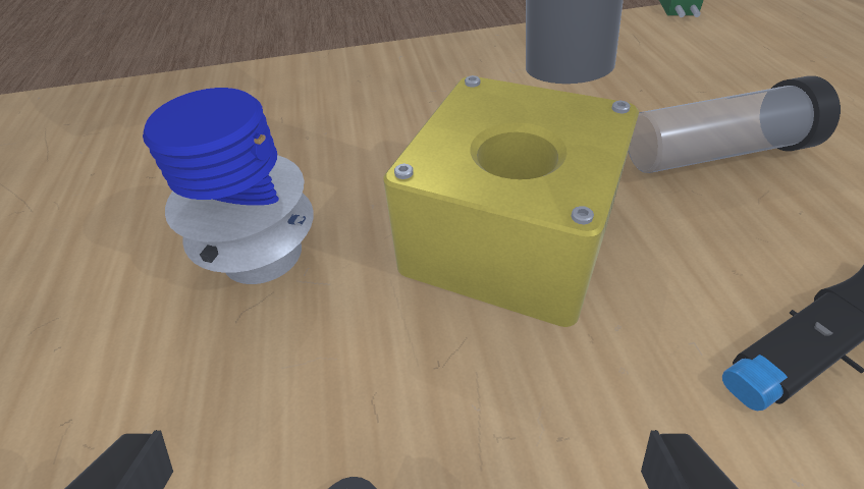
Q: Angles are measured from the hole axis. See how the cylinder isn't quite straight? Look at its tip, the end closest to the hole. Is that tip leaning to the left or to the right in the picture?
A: Right
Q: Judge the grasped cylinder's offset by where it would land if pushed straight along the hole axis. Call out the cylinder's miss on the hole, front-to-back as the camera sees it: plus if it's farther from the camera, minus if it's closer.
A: +10.5 mm
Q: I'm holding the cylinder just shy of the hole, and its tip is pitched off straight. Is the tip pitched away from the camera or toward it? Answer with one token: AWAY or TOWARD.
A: TOWARD
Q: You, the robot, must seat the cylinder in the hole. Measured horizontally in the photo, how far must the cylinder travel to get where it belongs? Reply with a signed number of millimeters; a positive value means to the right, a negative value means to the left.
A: -11.0 mm
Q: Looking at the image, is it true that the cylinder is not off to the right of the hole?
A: No
